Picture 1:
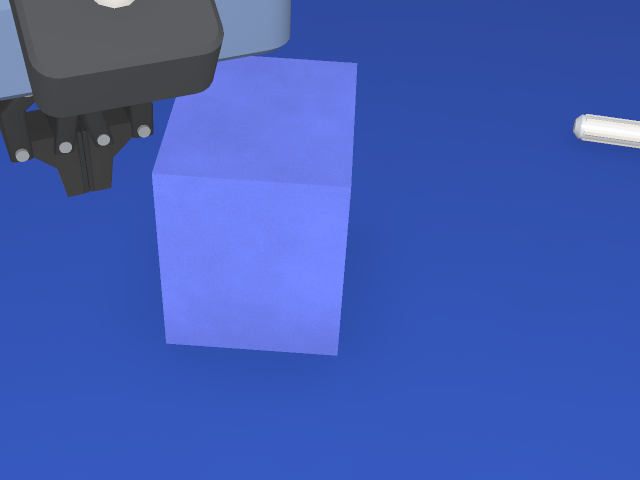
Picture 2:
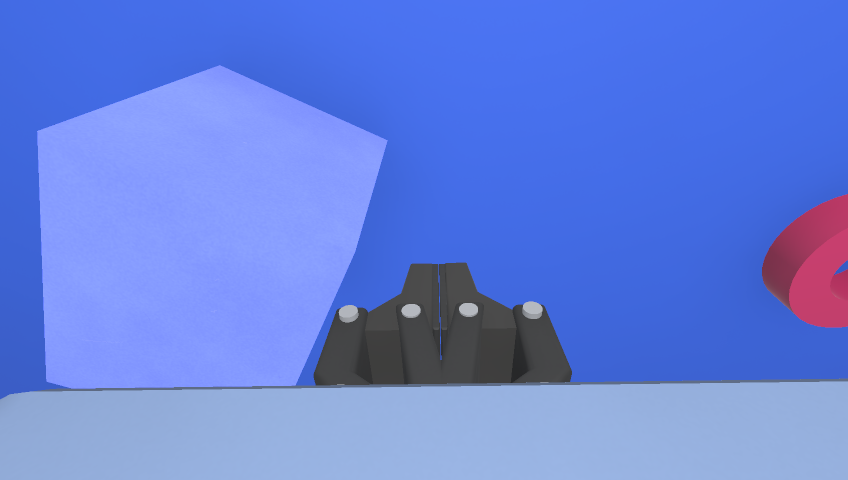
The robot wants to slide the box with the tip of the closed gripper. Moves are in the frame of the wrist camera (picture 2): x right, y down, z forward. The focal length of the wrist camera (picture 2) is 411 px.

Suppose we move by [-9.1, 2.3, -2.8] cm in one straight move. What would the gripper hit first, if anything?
The box
